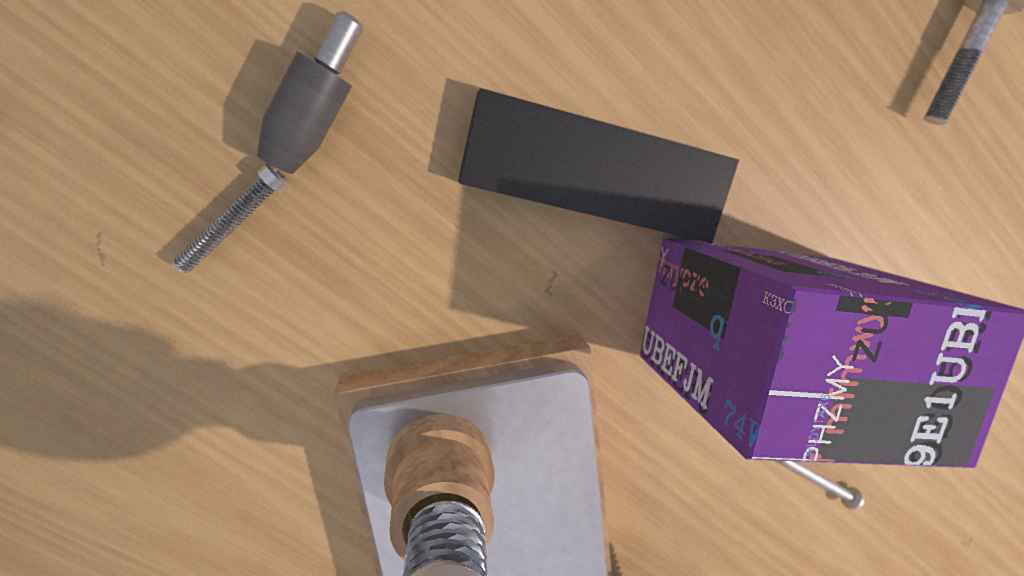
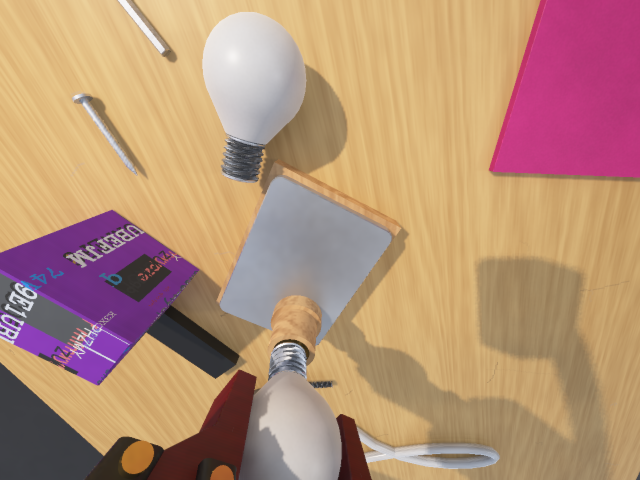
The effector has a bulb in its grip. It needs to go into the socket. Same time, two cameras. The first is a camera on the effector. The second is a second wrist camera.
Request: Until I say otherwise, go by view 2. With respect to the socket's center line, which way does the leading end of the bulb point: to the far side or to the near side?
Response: Far side
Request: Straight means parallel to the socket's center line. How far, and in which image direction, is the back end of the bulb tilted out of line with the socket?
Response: 6° to the right
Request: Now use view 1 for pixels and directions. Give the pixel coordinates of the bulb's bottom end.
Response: (447, 528)
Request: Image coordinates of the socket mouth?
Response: (442, 527)
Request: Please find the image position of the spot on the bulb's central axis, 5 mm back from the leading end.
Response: (446, 551)
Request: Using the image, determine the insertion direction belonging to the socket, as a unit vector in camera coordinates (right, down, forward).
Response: [-0.16, -0.25, 0.96]
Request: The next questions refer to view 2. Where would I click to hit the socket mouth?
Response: (291, 352)
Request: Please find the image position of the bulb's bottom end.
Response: (288, 354)
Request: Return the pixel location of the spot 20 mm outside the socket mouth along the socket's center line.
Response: (282, 403)
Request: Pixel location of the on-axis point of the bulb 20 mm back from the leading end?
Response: (286, 403)
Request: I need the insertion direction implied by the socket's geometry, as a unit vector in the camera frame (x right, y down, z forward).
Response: [0.04, -0.42, 0.91]
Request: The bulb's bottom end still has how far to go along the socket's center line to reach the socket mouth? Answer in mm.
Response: 1 mm
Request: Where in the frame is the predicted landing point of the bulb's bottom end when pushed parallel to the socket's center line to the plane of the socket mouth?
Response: (288, 352)
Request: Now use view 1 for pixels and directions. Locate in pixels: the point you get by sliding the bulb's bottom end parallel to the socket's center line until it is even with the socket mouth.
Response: (446, 524)
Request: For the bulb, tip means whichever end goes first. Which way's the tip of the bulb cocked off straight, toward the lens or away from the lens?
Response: Toward
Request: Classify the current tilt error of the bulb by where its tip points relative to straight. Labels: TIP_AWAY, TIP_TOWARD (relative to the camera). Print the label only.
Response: TIP_TOWARD
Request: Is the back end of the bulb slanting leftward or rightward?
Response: It slants leftward.
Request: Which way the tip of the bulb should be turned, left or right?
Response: It should be turned to the left.
